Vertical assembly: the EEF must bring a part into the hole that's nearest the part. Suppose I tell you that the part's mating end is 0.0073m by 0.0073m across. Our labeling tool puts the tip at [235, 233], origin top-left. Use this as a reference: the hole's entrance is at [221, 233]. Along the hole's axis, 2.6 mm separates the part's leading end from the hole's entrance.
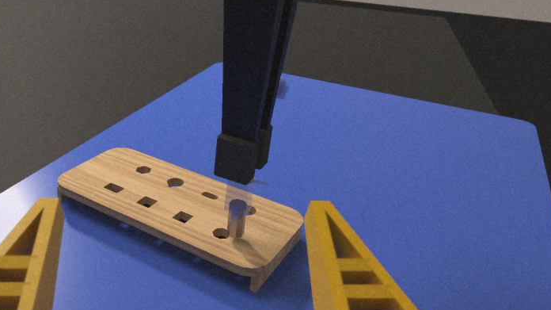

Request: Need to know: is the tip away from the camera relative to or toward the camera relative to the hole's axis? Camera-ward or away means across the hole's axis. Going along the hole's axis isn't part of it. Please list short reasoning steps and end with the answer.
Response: Tip at [235, 233], hole at [221, 233]
Gap along the axis ≈ 2.6 mm
Pushed straight in, it lands at [234, 237]
Its miss has a component of 3.1 px toward the camera
Scale that way ≈ 1.27 px/mm
Offset = 3.1 / 1.27 = 2.4 mm
Final answer: toward
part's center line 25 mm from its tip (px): [239, 186]
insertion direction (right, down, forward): [-0.05, 0.90, 0.44]
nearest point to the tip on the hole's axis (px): [221, 228]
